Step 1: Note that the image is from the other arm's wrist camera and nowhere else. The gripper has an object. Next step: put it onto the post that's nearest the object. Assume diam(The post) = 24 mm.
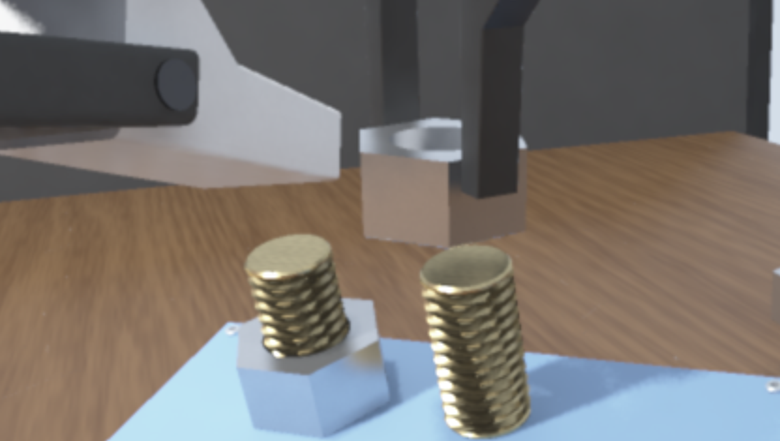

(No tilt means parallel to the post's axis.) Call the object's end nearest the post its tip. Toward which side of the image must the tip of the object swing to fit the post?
Right
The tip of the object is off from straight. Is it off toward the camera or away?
toward
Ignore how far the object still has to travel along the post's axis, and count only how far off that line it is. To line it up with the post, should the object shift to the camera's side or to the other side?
the camera's side
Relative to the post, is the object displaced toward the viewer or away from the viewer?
Away from the viewer
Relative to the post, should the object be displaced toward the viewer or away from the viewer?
Toward the viewer
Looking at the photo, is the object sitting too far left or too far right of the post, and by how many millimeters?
Too far left, 4 mm
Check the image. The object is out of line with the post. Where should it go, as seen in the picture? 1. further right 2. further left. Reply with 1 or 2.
1
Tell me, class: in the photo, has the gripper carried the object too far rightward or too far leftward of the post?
It has carried it too far leftward.
